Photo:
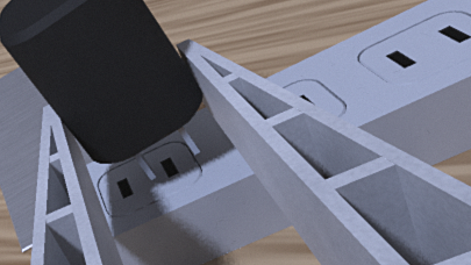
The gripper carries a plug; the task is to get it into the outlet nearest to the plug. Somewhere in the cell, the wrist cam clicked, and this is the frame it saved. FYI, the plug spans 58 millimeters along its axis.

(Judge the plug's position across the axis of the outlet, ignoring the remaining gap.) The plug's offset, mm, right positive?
7.8 mm
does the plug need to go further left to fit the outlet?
yes
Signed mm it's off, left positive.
-7.8 mm
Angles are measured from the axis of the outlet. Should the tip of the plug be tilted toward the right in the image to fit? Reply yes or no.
no
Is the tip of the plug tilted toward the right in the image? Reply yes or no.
yes
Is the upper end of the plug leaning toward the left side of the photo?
Yes
